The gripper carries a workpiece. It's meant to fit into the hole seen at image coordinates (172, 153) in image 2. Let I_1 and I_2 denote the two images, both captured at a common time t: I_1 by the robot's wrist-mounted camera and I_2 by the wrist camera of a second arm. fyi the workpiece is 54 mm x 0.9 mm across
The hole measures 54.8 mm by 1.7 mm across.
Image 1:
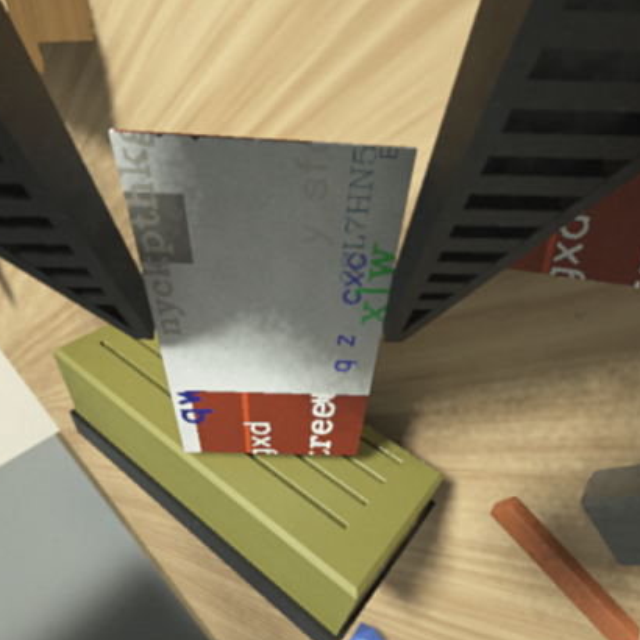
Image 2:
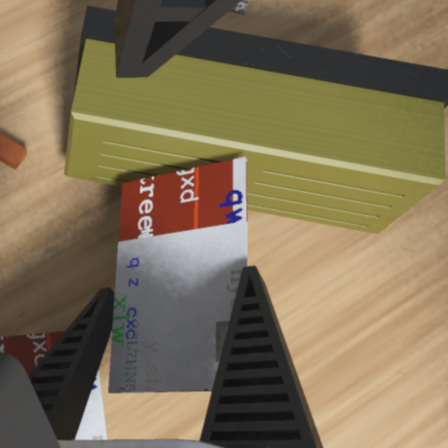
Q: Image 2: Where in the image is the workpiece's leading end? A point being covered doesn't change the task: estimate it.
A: [181, 170]
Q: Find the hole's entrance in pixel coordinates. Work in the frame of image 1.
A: [277, 475]
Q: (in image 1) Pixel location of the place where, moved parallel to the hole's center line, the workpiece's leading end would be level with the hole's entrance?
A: [270, 463]
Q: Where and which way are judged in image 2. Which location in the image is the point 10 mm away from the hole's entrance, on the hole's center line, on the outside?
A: [169, 176]
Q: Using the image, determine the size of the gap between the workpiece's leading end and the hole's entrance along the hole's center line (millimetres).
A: 5.7 mm
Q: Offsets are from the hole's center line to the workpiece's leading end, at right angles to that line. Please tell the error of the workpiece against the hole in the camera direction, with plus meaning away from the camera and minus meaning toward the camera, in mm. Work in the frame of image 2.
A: +2.5 mm
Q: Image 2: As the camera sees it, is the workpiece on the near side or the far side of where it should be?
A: the far side
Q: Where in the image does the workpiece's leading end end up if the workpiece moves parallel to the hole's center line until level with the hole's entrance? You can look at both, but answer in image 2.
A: [183, 158]
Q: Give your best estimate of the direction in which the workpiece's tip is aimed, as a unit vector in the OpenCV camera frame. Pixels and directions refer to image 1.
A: [-0.06, 0.69, 0.72]
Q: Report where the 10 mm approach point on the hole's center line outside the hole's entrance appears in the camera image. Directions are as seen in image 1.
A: [279, 456]
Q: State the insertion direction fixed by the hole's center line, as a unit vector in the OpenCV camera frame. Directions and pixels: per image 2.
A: [0.18, -0.90, 0.38]
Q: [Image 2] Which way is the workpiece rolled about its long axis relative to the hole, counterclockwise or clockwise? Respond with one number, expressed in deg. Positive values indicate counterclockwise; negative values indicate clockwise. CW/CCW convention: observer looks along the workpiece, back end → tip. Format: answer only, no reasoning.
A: +38.9
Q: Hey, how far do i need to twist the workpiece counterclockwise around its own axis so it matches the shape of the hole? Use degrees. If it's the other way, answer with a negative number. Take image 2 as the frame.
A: -38.9
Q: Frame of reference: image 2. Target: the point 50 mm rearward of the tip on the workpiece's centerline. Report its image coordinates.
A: [177, 292]
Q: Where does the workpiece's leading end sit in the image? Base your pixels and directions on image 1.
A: [271, 452]
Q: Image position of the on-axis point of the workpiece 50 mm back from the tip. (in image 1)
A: [269, 315]
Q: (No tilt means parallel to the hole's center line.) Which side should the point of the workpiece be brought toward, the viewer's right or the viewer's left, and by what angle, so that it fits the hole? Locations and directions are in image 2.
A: The viewer's right, 5.0°
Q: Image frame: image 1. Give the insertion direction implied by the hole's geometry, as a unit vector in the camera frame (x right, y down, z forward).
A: [-0.13, 0.65, 0.75]
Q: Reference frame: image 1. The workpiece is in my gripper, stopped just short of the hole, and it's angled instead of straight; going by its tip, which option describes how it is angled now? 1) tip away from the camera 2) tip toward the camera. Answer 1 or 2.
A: 2
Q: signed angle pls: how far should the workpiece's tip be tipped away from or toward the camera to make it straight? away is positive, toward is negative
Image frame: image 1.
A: +2.7°
